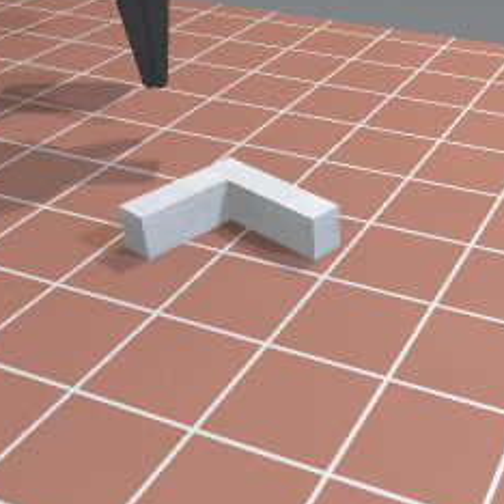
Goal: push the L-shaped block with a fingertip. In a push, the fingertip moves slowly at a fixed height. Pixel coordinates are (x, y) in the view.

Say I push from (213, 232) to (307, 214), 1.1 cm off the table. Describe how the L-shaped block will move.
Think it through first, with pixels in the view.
In the view, it goes mostly right.
The center of mass is at (233, 209).
The push's line passes below the center of mass.
Pushing right, below the center of mass, turns it counterclockwise.
Answer: It slides, and turns counterclockwise by about 25° (seen from above).
